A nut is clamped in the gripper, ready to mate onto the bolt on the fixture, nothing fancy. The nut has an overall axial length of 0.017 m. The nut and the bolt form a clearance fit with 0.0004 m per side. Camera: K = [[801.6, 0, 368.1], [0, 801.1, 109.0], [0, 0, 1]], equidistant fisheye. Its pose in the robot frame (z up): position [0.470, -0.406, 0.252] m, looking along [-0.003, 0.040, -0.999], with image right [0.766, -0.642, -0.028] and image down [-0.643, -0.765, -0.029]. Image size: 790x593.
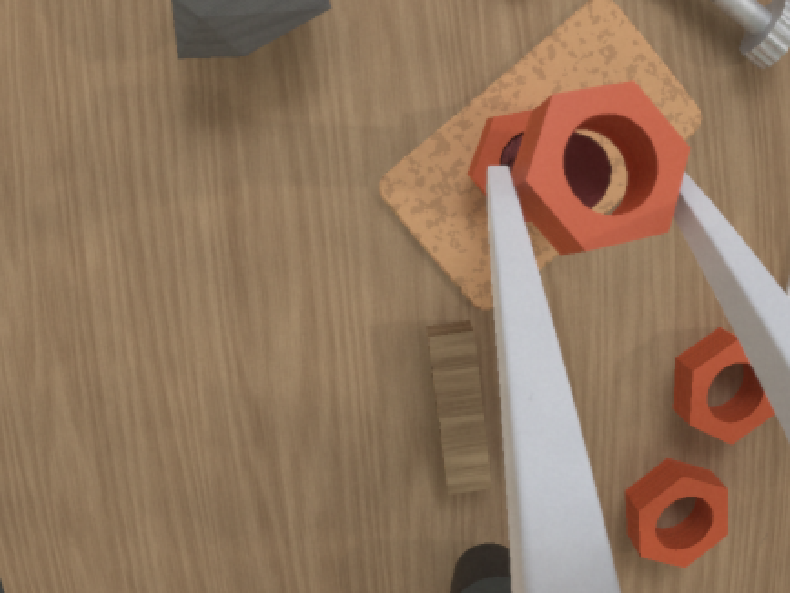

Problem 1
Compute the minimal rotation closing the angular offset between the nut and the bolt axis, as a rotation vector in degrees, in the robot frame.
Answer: [5, -12, 0]
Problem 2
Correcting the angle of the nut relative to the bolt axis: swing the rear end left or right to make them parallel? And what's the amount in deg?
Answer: left, 6 deg
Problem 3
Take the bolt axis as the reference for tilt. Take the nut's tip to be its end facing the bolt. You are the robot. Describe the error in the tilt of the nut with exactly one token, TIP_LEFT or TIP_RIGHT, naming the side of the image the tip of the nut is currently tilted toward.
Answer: TIP_LEFT
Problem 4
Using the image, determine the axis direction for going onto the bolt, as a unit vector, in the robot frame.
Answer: [0.00, 0.00, -1.00]
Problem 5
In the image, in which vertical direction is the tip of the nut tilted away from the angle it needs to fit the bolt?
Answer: Down
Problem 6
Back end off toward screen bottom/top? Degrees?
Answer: Toward screen top, 11°
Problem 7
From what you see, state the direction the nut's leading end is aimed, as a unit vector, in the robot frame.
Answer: [-0.20, -0.09, -0.98]
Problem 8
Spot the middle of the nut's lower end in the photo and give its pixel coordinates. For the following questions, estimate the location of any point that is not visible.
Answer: [584, 176]
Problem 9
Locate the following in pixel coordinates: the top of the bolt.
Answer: [571, 173]
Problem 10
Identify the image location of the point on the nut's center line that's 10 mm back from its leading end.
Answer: [599, 169]
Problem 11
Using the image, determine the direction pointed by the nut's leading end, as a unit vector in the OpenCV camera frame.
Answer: [-0.07, 0.22, 0.97]
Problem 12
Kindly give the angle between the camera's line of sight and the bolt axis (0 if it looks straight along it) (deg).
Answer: 13 deg
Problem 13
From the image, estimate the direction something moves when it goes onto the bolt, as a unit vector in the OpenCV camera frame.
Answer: [0.03, 0.03, 1.00]
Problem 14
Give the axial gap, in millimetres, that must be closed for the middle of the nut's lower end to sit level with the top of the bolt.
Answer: Unclear from nearly end-on: about 1 to 21 mm. A side view would settle it.
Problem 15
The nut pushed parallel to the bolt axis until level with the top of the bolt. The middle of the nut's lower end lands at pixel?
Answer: [575, 174]
